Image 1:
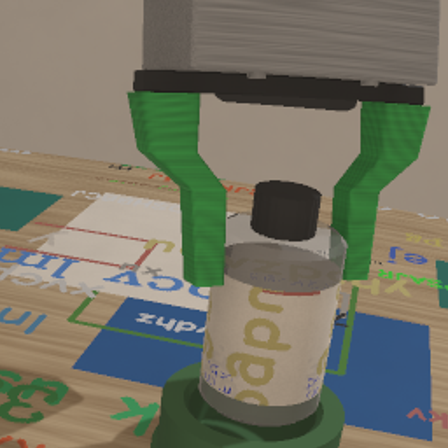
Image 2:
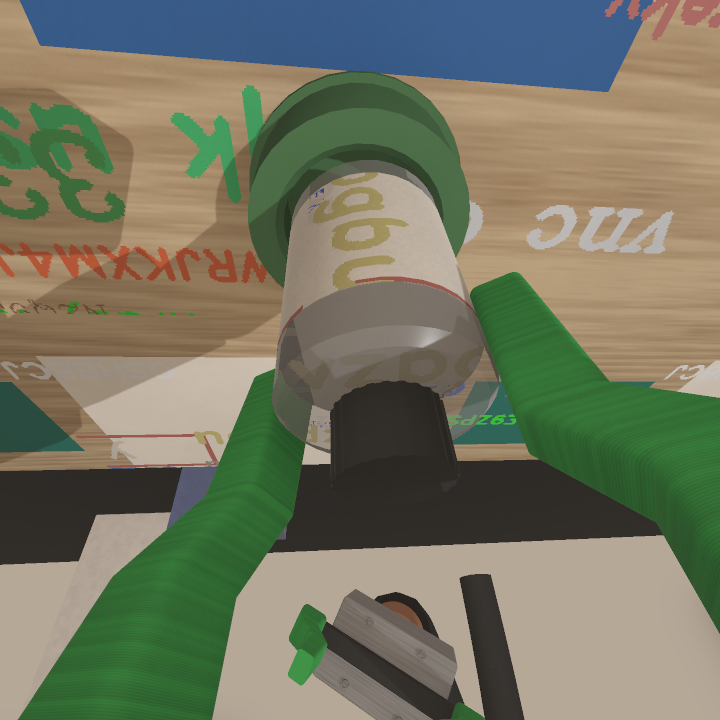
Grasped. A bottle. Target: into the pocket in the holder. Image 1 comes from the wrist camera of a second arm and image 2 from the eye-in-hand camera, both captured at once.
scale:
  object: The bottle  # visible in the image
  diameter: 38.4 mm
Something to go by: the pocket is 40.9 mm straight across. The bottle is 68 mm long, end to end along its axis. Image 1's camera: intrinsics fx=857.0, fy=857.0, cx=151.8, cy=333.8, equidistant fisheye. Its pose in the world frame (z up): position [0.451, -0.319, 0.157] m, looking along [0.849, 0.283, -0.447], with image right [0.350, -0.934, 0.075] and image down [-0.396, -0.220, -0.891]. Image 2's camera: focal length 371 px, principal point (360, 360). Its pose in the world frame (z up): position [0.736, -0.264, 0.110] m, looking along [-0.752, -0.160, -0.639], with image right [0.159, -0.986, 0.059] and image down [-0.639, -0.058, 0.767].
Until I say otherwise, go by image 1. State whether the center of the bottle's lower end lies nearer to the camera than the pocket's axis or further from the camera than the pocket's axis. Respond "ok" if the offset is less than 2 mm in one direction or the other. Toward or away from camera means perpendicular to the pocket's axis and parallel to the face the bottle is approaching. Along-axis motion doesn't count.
ok
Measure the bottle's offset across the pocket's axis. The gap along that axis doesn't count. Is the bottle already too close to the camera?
No
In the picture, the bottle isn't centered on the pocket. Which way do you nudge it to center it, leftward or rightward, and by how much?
Leftward, 1.1 mm
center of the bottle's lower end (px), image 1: (258, 396)
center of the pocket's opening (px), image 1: (253, 402)
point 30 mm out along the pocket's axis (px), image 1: (266, 316)
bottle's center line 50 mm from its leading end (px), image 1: (280, 249)
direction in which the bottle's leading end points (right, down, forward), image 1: [-0.07, 0.89, 0.45]
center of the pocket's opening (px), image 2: (360, 233)
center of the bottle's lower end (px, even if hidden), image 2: (364, 232)
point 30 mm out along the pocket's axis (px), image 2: (368, 309)
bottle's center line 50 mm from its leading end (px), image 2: (383, 385)
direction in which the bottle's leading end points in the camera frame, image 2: [-0.06, -0.77, 0.64]
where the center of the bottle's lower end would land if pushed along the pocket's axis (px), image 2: (364, 229)
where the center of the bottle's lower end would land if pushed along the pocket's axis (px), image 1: (257, 400)
